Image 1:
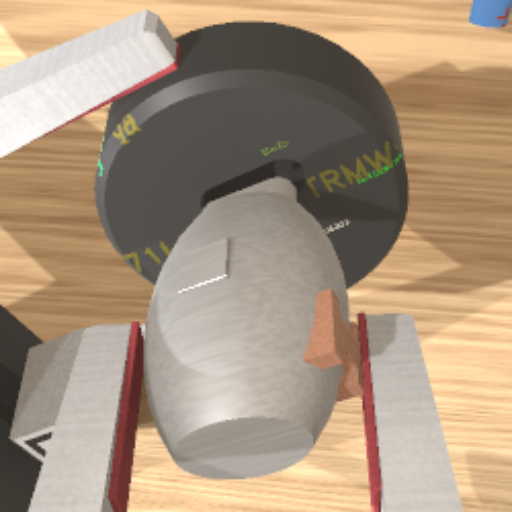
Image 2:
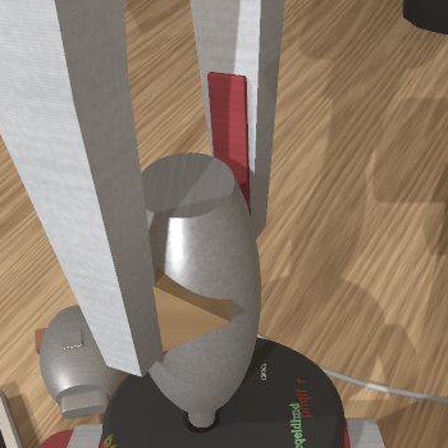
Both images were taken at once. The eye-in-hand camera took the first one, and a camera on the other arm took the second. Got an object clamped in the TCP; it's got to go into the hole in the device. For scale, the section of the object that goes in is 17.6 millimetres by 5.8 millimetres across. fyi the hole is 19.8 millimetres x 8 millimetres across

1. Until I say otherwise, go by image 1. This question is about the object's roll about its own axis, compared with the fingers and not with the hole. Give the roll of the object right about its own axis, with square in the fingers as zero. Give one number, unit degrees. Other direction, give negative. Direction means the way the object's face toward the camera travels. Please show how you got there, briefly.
Across its tip, its midline runs from (207, 216) to (291, 184)
Square in the fingers, that would run from (200, 202) to (296, 199)
So it's rolled about 24° left
Answer: -24
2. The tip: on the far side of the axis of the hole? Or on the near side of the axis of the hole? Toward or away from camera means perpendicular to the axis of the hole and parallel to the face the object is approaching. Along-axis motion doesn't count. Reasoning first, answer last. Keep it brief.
Image 1: tip at (248, 200), hole at (253, 191)
Image 2: tip at (203, 399), hole at (202, 400)
Let g be the gap along the axis, d the offset away from image 1's camera, and s the offset to the right in image 1
s ≈ -0.8 mm
In image 1 it looks 1.7 mm out along the axis: 0.64 g + 0.77 d = 1.7
In image 2 it looks 0.2 mm out along the axis: 0.7 g - 0.45 d + 0.56 s = 0.2
Solving: g = 1.5 mm, d = 0.9 mm
Answer: far side
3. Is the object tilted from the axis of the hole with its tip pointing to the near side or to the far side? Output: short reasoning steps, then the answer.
If it were straight, the object would be seen about 40° from end-on
It's seen about 43° from end-on
Its back end leans 43 - 40 = 3° to the far side, so its tip points to the near side
Answer: near side
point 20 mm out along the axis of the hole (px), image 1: (251, 273)
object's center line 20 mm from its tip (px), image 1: (246, 288)
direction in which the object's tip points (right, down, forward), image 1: [-0.01, -0.79, 0.61]
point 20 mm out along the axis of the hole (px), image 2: (193, 331)
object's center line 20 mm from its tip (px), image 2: (197, 330)
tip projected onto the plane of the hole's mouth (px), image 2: (204, 403)
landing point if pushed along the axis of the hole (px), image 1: (248, 195)
